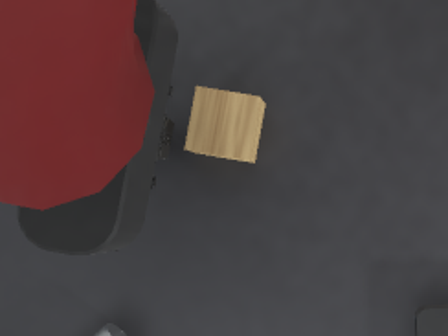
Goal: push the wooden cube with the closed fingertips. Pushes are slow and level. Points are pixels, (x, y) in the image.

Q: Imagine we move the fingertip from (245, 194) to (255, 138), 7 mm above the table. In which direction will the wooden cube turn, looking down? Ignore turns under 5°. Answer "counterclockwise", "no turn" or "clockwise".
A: counterclockwise

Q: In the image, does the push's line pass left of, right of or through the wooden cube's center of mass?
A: Right of it

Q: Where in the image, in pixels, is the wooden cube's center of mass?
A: (226, 125)
